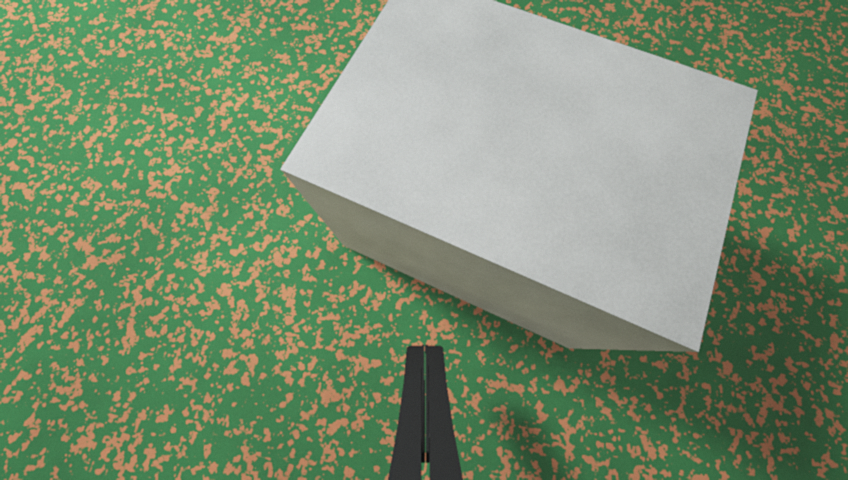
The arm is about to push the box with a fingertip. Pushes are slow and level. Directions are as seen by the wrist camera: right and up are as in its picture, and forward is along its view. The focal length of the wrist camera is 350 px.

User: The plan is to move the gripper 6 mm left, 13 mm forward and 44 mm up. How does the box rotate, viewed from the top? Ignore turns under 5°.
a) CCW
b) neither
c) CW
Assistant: c

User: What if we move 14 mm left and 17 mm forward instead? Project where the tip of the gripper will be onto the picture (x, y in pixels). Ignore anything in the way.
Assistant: (390, 335)

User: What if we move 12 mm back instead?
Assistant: (425, 361)

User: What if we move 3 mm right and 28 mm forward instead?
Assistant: (432, 328)

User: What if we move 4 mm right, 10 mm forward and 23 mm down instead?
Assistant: (436, 402)
